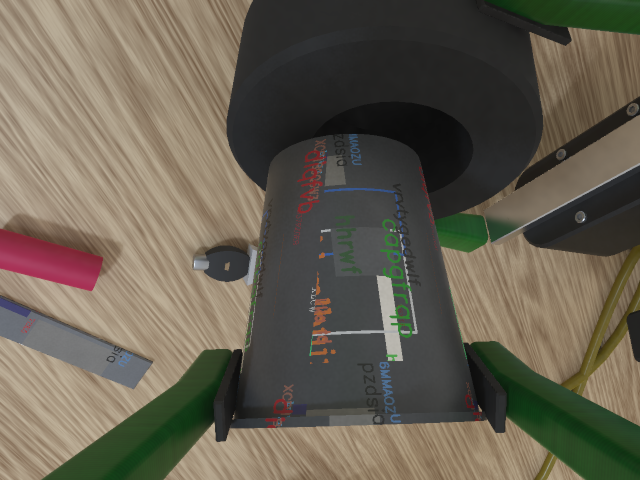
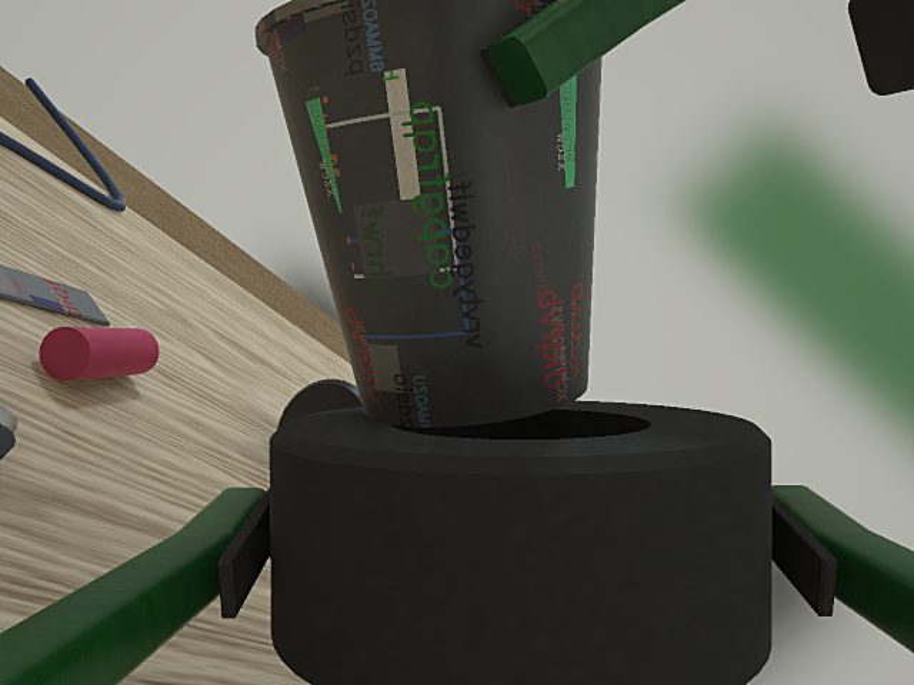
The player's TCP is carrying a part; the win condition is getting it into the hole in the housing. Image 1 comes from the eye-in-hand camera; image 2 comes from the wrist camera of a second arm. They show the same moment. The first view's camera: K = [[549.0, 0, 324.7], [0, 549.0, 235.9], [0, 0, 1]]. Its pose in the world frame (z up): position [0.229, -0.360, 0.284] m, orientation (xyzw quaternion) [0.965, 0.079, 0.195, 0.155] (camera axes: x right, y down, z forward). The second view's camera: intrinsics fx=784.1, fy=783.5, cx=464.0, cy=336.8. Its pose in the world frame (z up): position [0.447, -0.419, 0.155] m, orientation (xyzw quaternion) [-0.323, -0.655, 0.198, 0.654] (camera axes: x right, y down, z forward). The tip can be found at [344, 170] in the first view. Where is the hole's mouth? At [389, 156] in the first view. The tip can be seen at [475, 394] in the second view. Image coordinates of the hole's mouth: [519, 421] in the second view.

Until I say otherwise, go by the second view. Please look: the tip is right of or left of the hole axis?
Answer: left
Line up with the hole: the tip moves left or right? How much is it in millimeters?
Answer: 8.4 mm right
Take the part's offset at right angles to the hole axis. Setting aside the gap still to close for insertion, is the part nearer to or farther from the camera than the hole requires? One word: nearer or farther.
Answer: farther
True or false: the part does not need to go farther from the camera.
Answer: True
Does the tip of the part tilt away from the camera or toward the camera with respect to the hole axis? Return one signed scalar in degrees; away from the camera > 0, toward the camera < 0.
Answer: 9
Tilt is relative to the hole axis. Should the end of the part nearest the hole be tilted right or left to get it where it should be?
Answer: left
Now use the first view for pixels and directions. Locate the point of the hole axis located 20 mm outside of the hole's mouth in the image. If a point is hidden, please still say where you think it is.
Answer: [389, 216]
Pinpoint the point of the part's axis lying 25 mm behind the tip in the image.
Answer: [348, 252]
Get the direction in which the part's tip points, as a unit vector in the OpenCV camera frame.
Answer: [-0.03, -0.95, 0.32]
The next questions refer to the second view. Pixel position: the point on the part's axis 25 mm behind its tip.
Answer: [461, 268]
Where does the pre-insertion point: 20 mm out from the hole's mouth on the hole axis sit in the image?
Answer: [518, 312]
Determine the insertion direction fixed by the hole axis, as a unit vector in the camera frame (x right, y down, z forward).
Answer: [0.01, 1.00, 0.01]
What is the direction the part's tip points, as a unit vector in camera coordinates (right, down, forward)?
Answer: [0.11, 0.98, 0.16]
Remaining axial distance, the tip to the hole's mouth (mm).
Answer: 4.1 mm
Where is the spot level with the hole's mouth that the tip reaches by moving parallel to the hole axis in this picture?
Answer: [475, 415]
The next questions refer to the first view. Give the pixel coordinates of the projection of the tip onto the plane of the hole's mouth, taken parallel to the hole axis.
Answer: [345, 159]
